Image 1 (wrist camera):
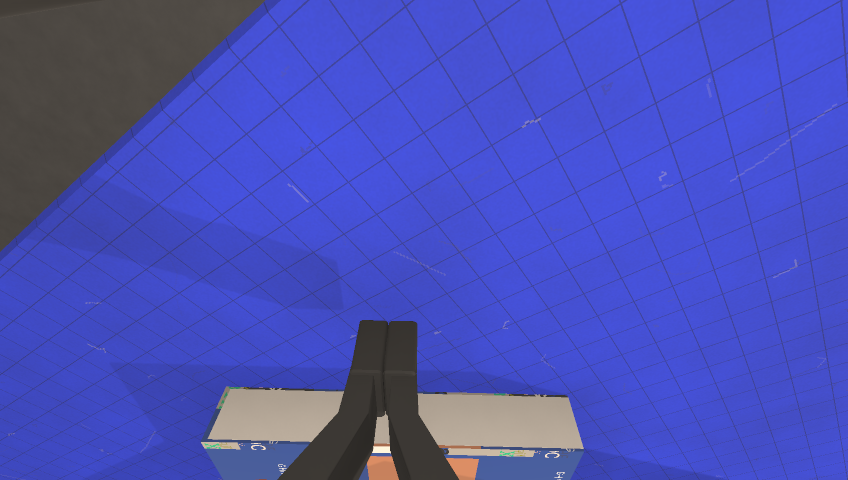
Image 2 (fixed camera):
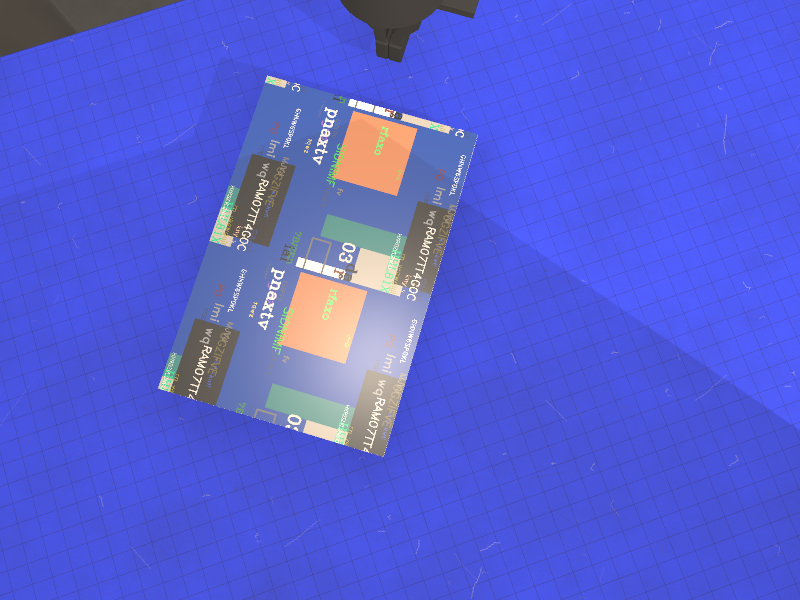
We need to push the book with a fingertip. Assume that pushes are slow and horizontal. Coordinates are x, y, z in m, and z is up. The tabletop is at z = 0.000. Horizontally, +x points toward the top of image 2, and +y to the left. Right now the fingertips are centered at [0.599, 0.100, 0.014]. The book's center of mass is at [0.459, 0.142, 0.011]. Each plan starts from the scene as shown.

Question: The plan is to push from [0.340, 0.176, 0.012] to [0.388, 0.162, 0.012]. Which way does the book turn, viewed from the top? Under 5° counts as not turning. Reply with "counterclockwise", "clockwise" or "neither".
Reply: neither

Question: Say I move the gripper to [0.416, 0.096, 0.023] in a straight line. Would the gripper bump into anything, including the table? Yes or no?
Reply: Yes

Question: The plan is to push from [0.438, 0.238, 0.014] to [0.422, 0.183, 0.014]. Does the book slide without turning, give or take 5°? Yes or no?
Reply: No

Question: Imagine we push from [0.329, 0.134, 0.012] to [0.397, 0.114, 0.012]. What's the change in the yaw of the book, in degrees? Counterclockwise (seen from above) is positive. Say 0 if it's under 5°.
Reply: 11

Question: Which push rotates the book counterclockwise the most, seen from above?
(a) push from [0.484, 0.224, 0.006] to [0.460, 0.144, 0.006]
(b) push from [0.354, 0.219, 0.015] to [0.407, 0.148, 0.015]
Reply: (b)

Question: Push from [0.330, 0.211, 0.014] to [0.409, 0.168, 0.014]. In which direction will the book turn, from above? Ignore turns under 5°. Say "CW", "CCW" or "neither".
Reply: neither

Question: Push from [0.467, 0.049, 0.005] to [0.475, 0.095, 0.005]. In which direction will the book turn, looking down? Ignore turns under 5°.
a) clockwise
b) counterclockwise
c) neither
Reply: b

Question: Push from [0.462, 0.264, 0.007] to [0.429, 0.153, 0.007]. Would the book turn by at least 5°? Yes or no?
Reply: Yes

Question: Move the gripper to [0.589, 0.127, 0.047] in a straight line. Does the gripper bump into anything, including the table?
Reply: No
